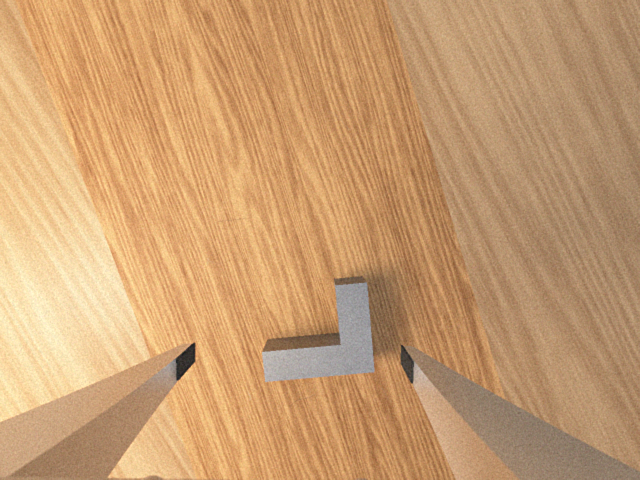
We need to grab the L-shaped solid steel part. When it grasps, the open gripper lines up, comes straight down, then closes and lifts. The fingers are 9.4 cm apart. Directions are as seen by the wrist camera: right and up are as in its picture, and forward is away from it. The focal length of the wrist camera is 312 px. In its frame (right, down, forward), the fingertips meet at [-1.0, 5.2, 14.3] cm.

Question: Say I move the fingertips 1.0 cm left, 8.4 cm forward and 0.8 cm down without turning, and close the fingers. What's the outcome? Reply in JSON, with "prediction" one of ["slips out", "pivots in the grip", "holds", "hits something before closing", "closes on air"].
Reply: {"prediction": "hits something before closing"}

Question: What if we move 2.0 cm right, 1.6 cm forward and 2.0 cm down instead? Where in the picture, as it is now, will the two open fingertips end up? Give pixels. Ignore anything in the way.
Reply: [247, 379] and [431, 381]

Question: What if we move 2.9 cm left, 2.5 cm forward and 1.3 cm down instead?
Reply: [160, 358] and [335, 360]

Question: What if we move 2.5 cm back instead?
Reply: [169, 375] and [417, 378]
